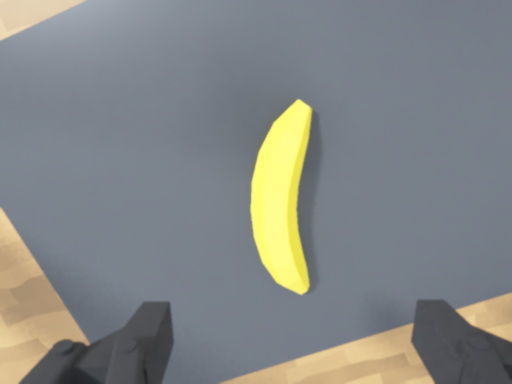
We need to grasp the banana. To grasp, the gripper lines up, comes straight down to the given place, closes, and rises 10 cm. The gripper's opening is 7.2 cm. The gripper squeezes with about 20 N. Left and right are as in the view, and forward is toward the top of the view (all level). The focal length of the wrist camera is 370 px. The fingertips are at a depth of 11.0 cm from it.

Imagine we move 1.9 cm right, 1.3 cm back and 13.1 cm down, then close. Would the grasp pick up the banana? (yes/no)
yes

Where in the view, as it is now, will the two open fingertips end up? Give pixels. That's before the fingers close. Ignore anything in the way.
[247, 206] and [359, 205]

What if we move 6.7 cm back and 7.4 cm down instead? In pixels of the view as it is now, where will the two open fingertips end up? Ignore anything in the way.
[210, 336] and [342, 335]

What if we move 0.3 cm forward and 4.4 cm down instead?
[195, 247] and [371, 246]

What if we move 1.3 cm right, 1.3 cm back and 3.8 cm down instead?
[225, 289] and [402, 288]

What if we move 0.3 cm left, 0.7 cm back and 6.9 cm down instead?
[197, 241] and [346, 240]

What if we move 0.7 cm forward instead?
[170, 303] and [417, 301]

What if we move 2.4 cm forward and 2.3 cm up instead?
[141, 300] and [471, 297]

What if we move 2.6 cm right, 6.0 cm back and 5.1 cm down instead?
[257, 357] and [407, 356]

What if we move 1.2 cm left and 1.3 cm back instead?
[137, 358] and [369, 356]
